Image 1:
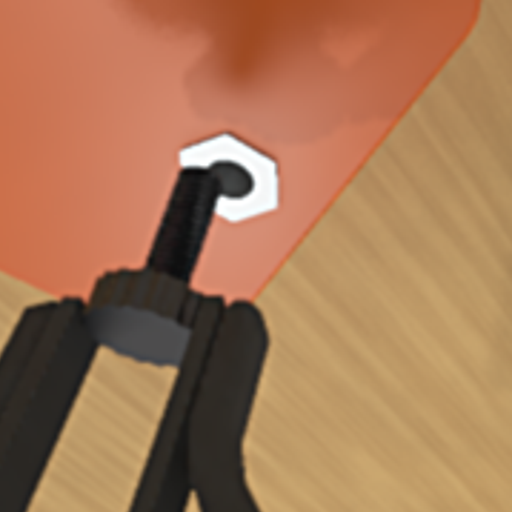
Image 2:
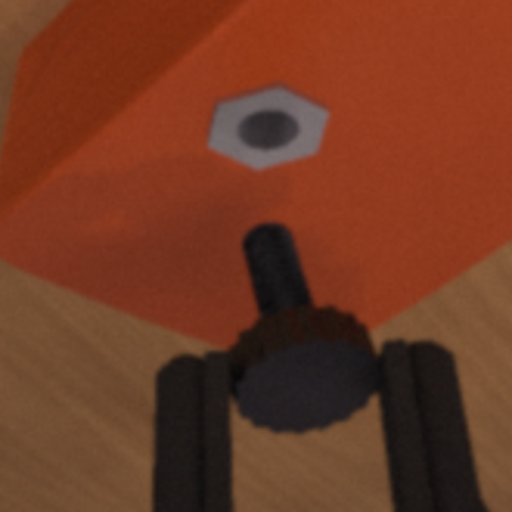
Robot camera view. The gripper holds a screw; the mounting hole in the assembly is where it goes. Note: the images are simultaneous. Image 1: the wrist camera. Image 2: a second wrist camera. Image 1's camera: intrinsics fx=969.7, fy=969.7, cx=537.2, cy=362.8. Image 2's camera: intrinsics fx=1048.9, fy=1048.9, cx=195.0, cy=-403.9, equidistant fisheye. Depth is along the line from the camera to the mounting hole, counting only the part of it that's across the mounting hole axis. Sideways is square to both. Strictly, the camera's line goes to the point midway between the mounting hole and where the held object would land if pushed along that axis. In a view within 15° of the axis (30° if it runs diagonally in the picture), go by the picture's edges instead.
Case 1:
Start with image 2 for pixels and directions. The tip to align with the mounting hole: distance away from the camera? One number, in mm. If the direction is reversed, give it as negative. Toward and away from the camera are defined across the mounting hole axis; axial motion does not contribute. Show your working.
Image 2: tip at (267, 239), mounting hole at (267, 130)
Image 1: tip at (202, 178), mounting hole at (229, 179)
Let g be the gap along the axis, d the offset away from image 2's camera, and s the offset to the right in image 2
s ≈ -0.9 mm
In image 2 it looks 13.0 mm out along the axis: 0.75 g + 0.66 d = 13.0
In image 1 it looks 1.1 mm out along the axis: 0.63 g - 0.66 d + 0.41 s = 1.1
Solving: g = 10.5 mm, d = 7.8 mm
=> -7.8

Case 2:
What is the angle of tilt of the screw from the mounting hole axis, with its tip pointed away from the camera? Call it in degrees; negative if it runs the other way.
14

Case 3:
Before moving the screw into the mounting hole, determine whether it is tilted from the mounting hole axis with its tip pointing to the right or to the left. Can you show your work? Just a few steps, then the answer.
Tip at (267, 239)
20 mm back along its center line: (300, 358)
If it were straight, that would be at (276, 388)
The difference has a component of 25.9 px to the right
At about 10.18 px/mm, that's 25.9 / 10.18 = 2.5 mm
Its back end leans asin(2.5 / 20) = 7° that way, so its tip points to the left
=> left
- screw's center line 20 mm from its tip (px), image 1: (155, 307)
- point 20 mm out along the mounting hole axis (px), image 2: (277, 268)
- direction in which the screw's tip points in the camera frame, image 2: [-0.11, -0.08, 0.99]
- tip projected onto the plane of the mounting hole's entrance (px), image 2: (262, 171)
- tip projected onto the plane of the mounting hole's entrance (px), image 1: (220, 133)

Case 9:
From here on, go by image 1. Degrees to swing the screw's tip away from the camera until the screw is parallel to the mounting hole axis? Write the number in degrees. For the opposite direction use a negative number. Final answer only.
16
